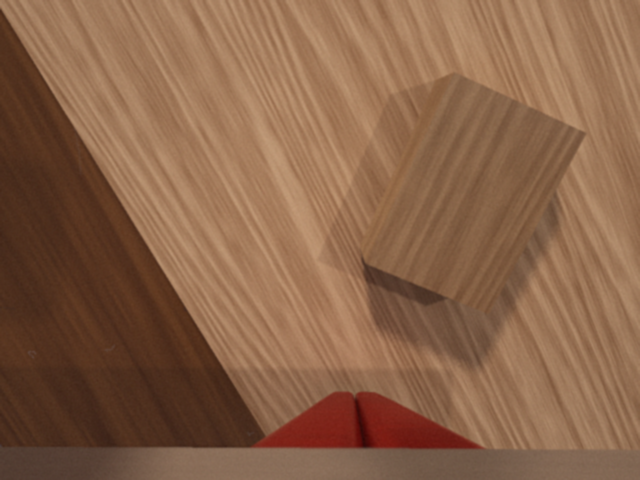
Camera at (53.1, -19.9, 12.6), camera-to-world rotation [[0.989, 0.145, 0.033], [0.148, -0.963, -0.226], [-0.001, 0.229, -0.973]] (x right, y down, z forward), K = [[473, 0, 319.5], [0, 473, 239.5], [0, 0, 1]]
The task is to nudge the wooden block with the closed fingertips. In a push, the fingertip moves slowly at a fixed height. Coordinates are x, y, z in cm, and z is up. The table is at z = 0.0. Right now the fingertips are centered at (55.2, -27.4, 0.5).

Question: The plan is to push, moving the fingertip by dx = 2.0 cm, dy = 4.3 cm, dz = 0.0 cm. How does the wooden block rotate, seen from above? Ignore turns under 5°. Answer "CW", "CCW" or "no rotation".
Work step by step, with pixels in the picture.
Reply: The push goes from (353, 408) to (455, 276).
In the picture, it goes mostly up.
The center of mass is at (462, 195). Projected to the push's height, it's at (458, 193).
The push's line passes right of the center of mass.
Pushing up, right of the center of mass, turns it counterclockwise.
Answer: CCW
